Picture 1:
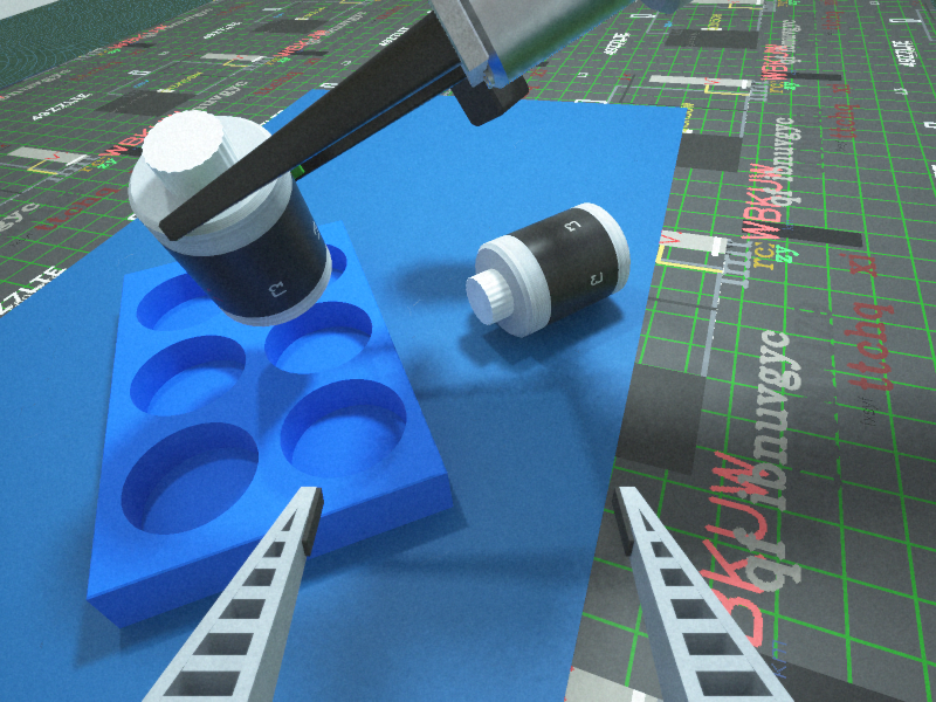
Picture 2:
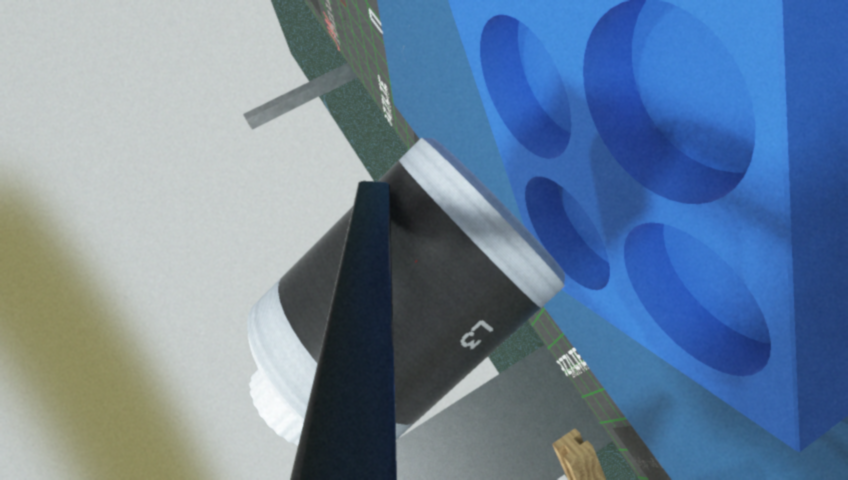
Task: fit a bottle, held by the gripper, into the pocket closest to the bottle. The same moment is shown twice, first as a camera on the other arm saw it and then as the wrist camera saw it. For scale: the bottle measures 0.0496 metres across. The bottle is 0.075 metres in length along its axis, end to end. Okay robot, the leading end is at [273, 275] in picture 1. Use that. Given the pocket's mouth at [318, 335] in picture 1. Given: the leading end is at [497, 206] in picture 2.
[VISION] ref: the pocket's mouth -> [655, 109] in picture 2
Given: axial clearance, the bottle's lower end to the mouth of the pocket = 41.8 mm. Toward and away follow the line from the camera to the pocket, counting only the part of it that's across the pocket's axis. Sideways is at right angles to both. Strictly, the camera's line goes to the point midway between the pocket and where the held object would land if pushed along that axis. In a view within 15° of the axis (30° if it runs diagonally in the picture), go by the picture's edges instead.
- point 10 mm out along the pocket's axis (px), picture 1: [313, 319]
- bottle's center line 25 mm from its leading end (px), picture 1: [249, 239]
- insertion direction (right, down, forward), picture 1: [0.08, 0.73, 0.68]
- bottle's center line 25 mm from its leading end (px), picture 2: [424, 276]
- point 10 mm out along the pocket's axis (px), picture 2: [622, 128]
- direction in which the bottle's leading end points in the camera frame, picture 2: [0.72, -0.69, -0.11]
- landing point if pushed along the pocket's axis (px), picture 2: [632, 129]
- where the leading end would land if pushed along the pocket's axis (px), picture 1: [301, 349]
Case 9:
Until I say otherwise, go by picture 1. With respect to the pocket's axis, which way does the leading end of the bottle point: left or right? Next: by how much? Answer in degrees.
8° right
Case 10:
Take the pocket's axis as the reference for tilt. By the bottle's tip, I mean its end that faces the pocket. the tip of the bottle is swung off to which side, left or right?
right
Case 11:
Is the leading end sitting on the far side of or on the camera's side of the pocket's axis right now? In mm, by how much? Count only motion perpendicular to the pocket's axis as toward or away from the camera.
6 mm to the camera's side
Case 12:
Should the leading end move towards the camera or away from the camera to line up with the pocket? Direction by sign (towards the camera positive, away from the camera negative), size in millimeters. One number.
-6
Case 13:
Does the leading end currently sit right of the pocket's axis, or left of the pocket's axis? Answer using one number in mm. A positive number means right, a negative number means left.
-10
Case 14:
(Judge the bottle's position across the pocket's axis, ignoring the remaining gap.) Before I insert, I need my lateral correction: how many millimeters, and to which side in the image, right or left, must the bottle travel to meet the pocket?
10 mm, right
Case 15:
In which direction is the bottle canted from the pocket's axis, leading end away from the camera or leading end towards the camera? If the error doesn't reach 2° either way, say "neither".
away
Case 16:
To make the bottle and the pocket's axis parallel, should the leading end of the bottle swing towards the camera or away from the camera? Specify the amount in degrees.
20° towards
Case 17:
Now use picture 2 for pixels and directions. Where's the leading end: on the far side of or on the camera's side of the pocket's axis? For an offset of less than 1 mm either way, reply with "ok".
far side
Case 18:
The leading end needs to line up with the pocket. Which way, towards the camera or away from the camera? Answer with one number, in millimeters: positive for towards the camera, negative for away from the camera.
+11
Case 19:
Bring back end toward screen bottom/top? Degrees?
Toward screen top, 14°
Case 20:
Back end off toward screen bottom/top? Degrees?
Toward screen bottom, 14°
